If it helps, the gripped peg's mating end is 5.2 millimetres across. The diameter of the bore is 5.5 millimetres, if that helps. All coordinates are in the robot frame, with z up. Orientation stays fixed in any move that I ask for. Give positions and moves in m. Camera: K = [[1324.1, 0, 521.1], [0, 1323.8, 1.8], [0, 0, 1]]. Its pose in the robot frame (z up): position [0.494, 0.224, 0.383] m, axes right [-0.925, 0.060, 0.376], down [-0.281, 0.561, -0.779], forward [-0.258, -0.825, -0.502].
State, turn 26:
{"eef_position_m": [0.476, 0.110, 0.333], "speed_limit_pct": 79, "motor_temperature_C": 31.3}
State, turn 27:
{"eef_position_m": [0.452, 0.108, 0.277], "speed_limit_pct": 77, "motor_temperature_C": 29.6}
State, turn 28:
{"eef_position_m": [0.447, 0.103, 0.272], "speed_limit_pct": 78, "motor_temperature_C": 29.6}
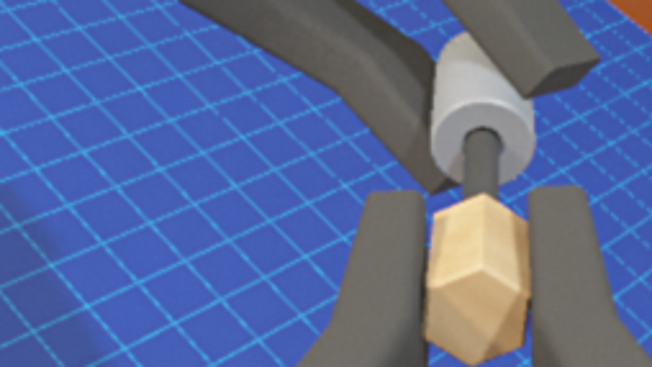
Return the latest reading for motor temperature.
29.6 C
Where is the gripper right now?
[0.447, 0.103, 0.272]
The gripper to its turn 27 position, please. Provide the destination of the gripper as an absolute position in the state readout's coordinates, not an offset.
[0.452, 0.108, 0.277]
